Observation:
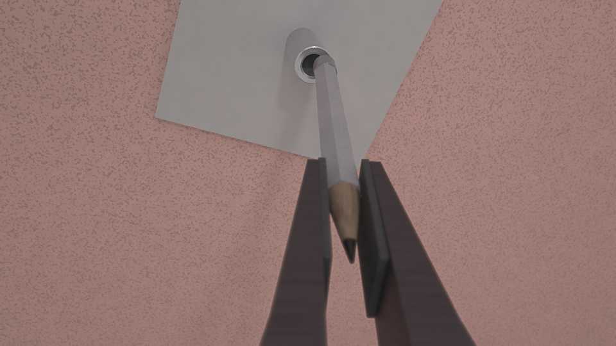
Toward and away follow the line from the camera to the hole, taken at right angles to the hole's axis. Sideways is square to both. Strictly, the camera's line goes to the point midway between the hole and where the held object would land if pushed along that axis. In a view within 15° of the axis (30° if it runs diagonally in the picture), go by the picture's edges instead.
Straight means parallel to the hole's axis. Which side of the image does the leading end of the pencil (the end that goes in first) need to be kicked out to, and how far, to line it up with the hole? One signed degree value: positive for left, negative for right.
7°
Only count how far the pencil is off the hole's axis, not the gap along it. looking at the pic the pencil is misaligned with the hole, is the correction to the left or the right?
to the left
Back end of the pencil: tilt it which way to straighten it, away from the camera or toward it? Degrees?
Away from the camera, 5°
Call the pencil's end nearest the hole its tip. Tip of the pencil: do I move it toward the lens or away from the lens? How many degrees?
Toward the lens, 5°
